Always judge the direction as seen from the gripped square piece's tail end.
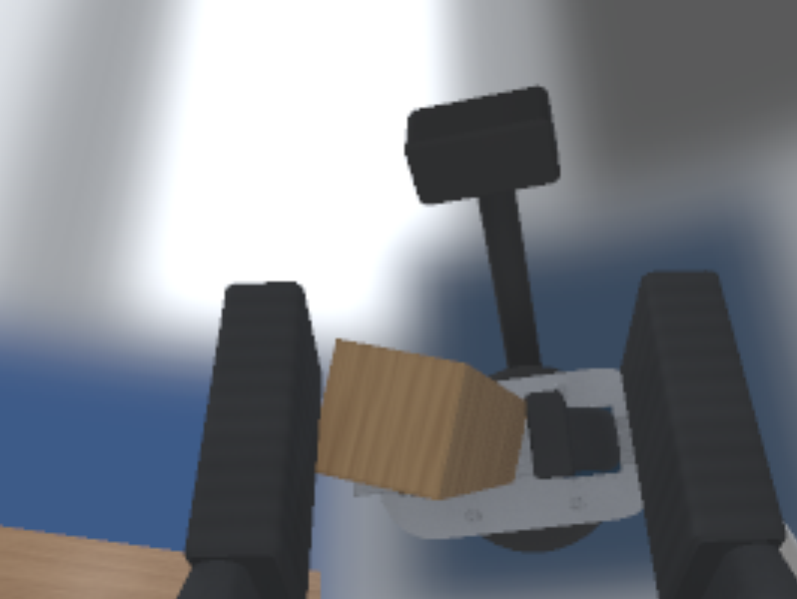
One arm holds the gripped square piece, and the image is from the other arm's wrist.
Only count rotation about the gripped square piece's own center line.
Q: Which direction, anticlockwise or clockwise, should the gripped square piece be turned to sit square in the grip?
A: Clockwise
